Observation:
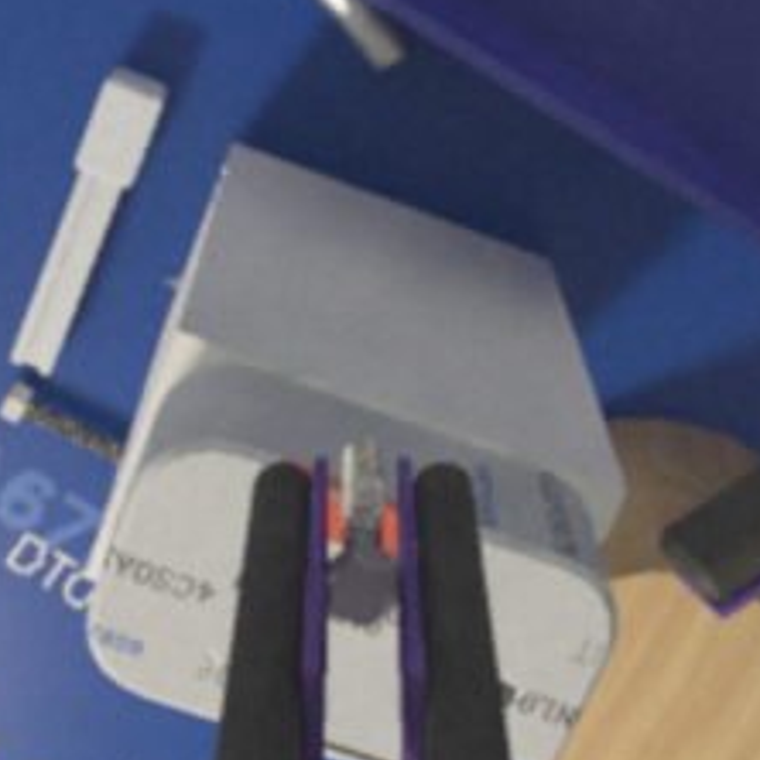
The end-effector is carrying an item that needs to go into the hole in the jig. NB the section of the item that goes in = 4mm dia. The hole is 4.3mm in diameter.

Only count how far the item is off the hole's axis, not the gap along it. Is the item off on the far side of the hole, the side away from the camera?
No

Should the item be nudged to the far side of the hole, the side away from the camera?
Yes

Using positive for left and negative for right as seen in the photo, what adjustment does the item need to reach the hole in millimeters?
-12.7 mm

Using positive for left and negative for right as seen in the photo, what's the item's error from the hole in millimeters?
+12.7 mm
